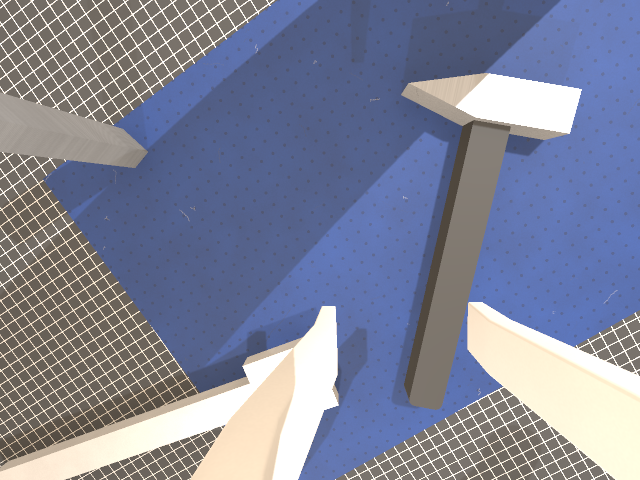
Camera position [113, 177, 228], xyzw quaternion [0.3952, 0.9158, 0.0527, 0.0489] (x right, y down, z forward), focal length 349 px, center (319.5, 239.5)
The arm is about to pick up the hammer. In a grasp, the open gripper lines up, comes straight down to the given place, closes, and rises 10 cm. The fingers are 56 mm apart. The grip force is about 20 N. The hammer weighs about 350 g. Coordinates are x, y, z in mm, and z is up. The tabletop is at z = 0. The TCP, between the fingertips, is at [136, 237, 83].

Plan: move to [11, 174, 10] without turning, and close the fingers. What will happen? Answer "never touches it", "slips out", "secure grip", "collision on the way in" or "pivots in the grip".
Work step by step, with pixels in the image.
Open fingertips: [405, 62] and [504, 55]
Their height above the table: 10 mm
Way in: clear.
Between the pads: nothing. They close 2 mm to the side of it.
Answer: never touches it

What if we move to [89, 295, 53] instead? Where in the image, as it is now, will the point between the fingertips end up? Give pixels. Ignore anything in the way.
[538, 316]

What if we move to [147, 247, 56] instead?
[389, 334]

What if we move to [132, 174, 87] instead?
[300, 220]

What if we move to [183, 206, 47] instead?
[288, 323]

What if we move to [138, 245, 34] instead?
[392, 305]

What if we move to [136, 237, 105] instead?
[412, 351]

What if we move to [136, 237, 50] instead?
[390, 304]

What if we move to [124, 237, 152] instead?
[493, 405]
